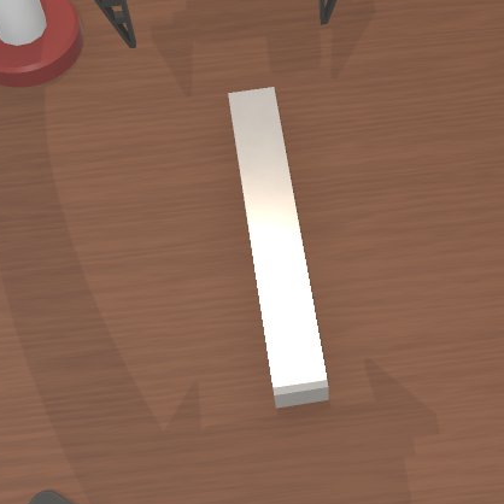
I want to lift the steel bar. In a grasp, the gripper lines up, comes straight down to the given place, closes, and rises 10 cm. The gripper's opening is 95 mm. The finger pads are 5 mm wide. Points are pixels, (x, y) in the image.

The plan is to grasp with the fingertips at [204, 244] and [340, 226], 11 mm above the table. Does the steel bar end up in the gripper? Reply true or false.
true
